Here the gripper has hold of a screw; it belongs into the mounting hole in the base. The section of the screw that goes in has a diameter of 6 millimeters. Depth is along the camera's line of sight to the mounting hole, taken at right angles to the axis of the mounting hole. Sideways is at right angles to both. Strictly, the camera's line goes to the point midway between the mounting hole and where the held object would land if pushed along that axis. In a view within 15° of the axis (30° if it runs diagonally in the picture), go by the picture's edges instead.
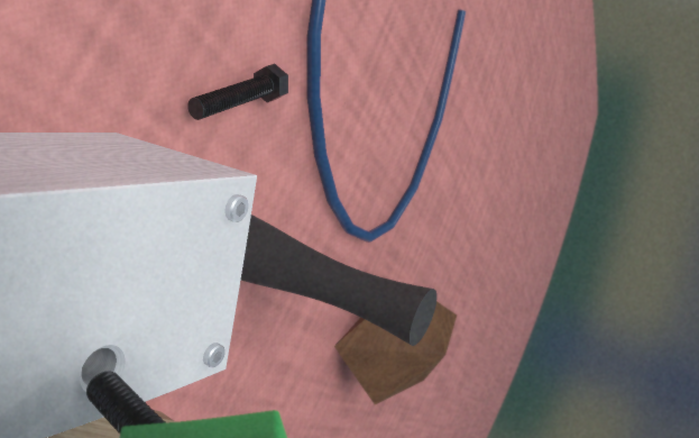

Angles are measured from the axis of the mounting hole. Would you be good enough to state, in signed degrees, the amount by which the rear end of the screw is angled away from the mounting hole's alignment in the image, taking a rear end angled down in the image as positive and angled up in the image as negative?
+7°
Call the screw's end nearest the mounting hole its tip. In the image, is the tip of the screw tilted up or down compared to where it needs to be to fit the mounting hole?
up
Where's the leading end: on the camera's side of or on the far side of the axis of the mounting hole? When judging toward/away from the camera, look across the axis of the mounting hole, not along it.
Camera's side
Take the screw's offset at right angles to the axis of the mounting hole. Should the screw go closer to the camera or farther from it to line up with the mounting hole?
Farther
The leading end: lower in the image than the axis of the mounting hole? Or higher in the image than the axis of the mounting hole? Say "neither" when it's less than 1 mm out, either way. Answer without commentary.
Lower
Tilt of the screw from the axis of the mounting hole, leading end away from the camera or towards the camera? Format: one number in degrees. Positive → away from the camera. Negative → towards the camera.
2
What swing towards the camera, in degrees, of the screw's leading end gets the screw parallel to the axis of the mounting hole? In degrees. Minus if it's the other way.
2
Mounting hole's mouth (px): (103, 370)
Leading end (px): (102, 386)
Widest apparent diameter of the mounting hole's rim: 43 px
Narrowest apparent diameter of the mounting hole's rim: 29 px
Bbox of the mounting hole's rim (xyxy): [85, 350, 120, 389]
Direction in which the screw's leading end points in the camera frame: [-0.65, -0.29, 0.71]
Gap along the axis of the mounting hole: 0.5 cm
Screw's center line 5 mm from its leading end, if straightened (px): (122, 402)
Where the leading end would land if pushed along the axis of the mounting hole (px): (84, 371)
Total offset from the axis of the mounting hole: 0.4 cm
